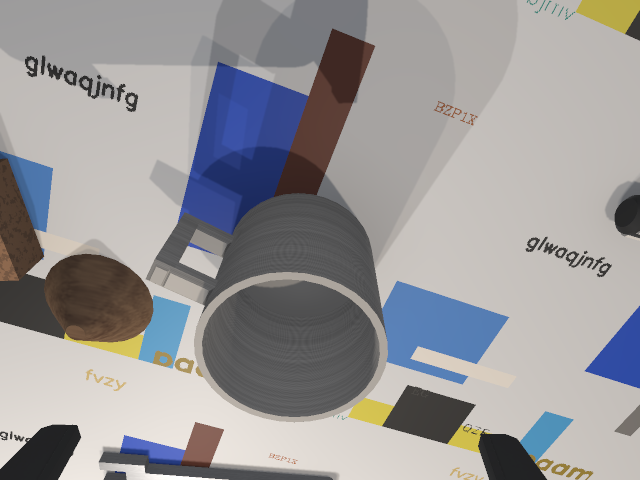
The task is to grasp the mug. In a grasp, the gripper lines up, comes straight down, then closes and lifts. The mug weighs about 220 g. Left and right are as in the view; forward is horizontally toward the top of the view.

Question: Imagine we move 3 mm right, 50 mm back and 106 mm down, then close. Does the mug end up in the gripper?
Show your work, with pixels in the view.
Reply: Open fingertips: (208, 324) and (409, 328)
Their height above the table: 52 mm
Way in: clear.
The fingers overlap it by 30 mm from their tips.
Width at the pads: 82 mm
Once gripped, the pads press on it about 10° from head-on.
Weight: about 220 g
Center of mass: (287, 287), 11 mm horizontally from the middle of where it's gripped
The pads can hold that.
Answer: Yes
